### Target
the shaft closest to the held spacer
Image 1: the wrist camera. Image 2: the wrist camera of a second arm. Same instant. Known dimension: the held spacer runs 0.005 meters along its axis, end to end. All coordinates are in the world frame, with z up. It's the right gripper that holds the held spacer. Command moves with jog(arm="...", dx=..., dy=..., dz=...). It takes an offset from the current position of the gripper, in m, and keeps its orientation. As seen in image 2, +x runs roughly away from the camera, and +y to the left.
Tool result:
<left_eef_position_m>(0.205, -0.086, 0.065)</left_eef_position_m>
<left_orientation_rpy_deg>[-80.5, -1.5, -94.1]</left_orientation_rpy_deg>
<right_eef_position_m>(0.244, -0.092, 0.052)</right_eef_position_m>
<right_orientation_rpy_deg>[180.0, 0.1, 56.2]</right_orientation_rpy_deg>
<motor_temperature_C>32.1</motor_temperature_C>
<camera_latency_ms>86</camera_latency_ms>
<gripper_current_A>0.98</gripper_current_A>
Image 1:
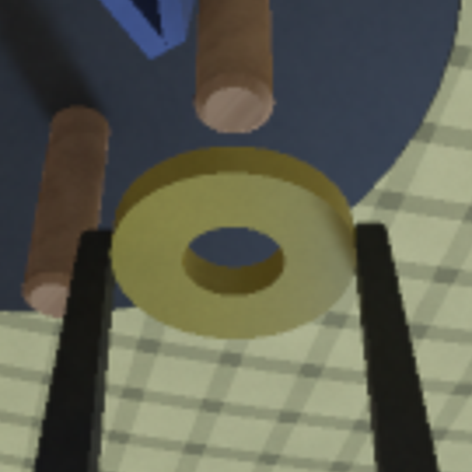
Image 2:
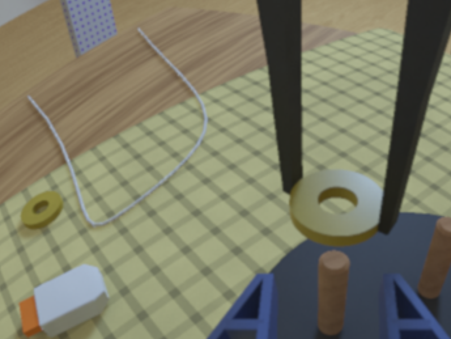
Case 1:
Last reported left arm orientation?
[-80.5, -1.5, -94.1]

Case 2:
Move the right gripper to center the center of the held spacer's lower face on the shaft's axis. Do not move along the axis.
jog(arm="right", dx=0.000, dy=0.000, dz=0.000)

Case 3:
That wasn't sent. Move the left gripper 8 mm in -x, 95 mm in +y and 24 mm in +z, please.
jog(arm="left", dx=-0.008, dy=0.095, dz=0.024)
